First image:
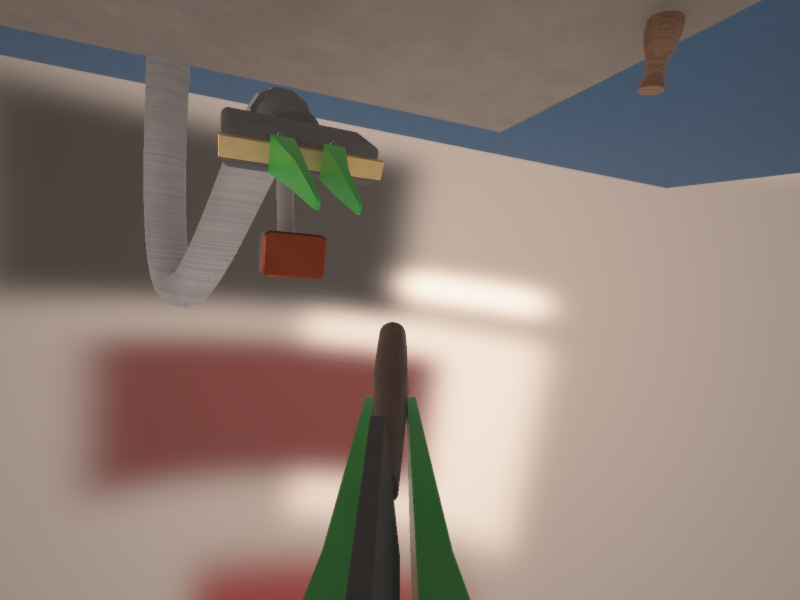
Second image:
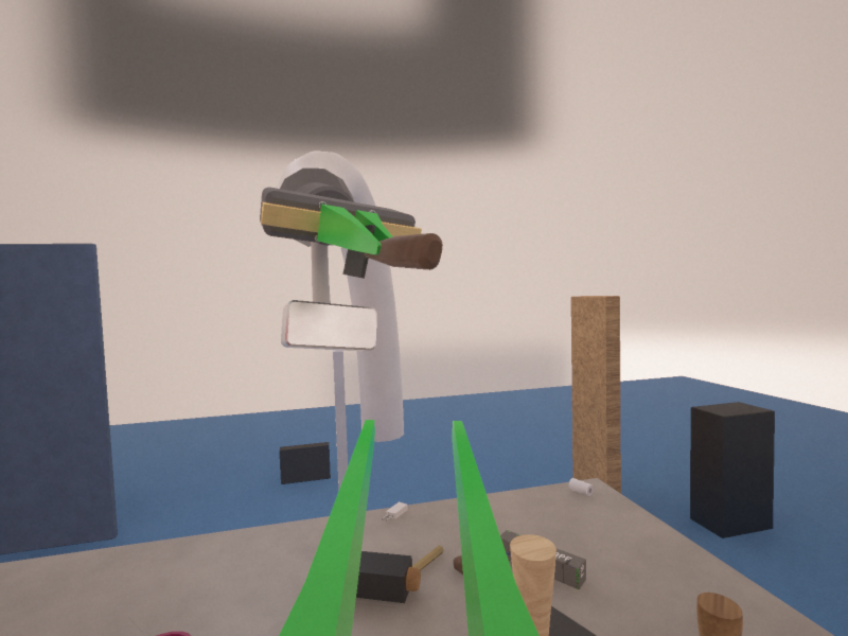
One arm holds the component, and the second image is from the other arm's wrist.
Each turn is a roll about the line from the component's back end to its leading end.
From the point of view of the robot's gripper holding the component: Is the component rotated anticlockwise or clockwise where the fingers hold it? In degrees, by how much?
anticlockwise, 6°
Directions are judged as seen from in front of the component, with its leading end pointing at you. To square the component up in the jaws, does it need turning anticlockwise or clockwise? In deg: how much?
anticlockwise, 6°
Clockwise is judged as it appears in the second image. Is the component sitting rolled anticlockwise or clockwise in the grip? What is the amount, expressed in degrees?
clockwise, 6°
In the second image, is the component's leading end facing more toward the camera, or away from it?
toward
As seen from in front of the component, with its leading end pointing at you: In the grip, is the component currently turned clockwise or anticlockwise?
clockwise
